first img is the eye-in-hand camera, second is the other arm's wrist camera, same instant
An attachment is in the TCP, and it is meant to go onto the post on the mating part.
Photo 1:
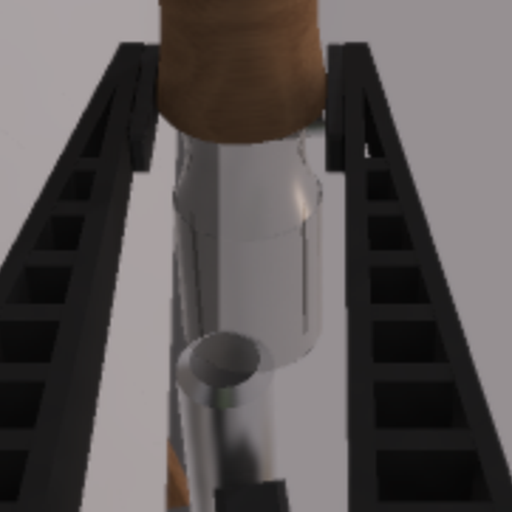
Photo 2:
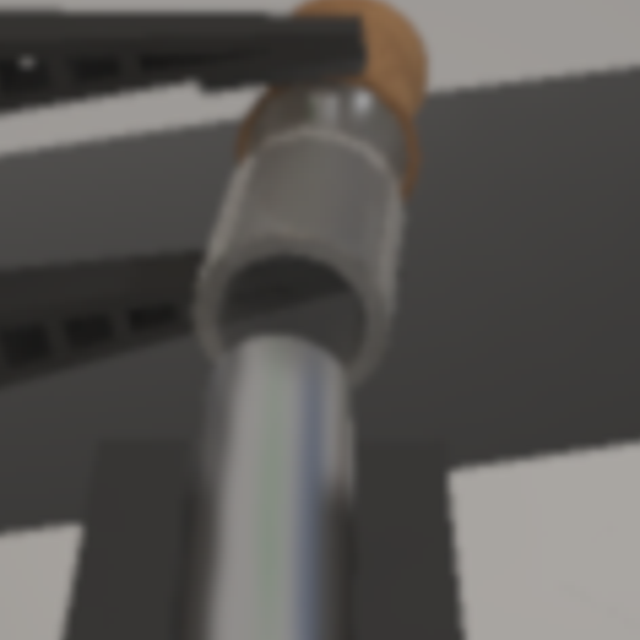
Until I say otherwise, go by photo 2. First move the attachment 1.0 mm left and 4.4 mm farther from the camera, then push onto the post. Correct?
Not yet. Tilt the attachment's tail end 5° left, pivoting on its leading end. Then make that move, and guide it straight on.
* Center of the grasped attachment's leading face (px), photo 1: [253, 323]
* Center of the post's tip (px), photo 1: [224, 359]
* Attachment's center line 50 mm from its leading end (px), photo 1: [239, 14]
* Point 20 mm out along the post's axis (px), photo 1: [217, 260]
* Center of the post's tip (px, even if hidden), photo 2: [277, 388]
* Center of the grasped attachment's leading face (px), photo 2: [290, 321]
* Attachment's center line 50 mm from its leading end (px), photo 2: [336, 116]
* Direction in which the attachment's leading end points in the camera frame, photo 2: [-0.09, 0.53, -0.84]
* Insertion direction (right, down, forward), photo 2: [0.00, 0.52, -0.85]
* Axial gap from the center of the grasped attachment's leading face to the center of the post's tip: 5.4 mm
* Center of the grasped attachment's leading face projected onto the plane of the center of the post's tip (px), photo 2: [289, 349]
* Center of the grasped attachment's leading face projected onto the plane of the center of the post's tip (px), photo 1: [254, 349]

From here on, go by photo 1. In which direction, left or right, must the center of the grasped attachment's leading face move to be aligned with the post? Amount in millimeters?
Left, 4.2 mm

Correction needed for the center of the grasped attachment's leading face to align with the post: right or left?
Left
